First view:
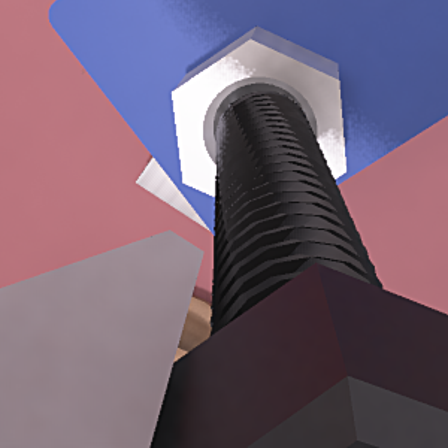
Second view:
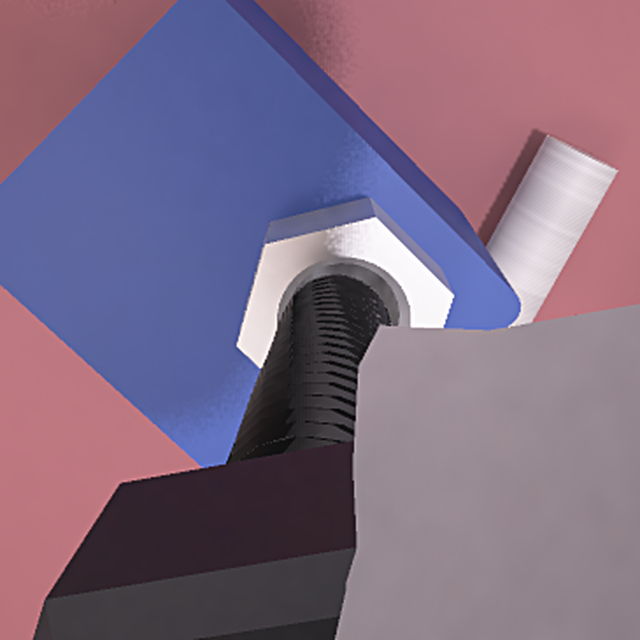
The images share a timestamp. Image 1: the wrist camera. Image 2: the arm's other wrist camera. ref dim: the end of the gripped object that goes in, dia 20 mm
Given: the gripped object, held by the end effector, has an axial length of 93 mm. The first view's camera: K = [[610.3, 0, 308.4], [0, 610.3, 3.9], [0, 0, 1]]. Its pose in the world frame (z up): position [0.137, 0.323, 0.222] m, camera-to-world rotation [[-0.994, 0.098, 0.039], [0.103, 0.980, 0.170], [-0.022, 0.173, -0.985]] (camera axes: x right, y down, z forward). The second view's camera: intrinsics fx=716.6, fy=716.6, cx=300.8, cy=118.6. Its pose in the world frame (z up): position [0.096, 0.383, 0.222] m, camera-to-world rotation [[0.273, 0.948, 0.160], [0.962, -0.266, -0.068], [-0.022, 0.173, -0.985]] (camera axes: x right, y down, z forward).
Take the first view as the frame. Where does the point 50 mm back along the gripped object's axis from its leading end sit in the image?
(289, 268)

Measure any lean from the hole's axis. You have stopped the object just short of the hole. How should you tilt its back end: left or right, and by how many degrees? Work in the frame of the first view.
Left, 8°

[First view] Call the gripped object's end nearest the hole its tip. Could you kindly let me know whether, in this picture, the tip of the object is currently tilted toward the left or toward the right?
The tip is tilted toward the left.

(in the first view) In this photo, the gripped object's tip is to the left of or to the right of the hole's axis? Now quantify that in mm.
Right, 0.9 mm

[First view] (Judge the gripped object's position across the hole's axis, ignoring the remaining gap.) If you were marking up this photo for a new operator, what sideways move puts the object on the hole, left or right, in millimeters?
Left, 0.9 mm

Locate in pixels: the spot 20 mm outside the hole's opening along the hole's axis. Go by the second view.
(348, 377)

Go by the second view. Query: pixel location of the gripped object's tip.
(336, 326)

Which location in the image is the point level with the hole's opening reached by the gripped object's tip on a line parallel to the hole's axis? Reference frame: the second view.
(336, 315)

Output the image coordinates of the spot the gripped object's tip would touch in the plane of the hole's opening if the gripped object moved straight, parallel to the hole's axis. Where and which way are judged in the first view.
(265, 126)

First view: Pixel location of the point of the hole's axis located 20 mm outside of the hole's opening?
(248, 173)

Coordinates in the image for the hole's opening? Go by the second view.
(344, 320)

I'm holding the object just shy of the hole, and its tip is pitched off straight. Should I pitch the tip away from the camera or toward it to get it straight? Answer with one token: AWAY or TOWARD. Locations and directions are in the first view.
TOWARD

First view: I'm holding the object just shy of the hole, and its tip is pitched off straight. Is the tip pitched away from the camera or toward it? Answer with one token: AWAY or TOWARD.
AWAY

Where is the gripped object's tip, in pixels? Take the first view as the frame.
(263, 134)

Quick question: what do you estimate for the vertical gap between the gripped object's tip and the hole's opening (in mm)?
4.5 mm

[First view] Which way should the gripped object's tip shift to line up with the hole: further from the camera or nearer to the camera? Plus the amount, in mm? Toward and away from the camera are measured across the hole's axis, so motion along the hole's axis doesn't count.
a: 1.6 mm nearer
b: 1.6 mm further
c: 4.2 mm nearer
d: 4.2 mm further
b

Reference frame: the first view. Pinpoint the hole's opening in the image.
(259, 132)

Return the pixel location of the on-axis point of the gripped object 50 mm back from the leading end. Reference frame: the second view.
(319, 467)

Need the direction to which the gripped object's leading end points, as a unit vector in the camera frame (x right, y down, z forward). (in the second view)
[0.09, -0.02, 1.00]

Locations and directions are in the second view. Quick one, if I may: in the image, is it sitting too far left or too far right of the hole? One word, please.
left

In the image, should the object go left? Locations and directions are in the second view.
No
